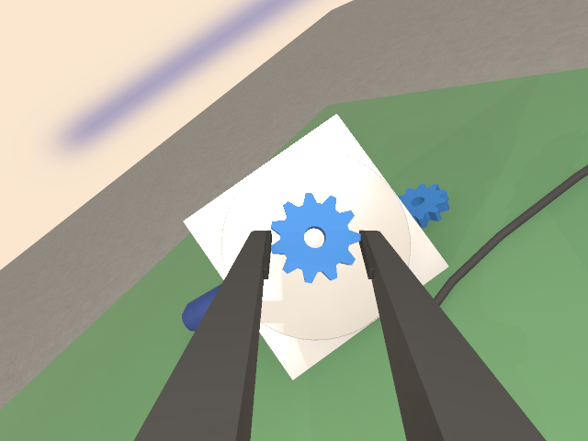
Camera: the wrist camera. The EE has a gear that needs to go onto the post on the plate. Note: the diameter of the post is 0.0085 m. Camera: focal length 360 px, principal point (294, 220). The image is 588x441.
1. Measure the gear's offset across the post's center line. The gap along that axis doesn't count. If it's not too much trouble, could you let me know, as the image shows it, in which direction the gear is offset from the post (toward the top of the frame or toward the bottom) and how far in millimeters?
Toward the bottom of the frame, 0.9 mm
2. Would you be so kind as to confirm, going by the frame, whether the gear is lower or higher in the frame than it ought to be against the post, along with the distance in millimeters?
Lower, 0.9 mm
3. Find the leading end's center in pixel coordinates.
(313, 238)
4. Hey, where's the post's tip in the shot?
(309, 237)
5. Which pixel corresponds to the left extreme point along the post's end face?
(300, 237)
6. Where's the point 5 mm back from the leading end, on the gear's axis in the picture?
(314, 237)
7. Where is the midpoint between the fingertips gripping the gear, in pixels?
(315, 234)
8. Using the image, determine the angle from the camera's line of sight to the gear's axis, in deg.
6 degrees
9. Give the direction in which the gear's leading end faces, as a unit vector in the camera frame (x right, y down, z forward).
[0.00, 0.14, 0.99]
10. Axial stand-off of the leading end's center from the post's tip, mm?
Hard to tell when looking along the axis: probably 10 to 29 mm. A side view would settle it.
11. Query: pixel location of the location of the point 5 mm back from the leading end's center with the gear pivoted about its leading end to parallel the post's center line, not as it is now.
(314, 238)
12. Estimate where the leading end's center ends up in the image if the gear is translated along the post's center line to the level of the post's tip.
(311, 239)
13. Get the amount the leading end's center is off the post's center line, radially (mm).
1.4 mm
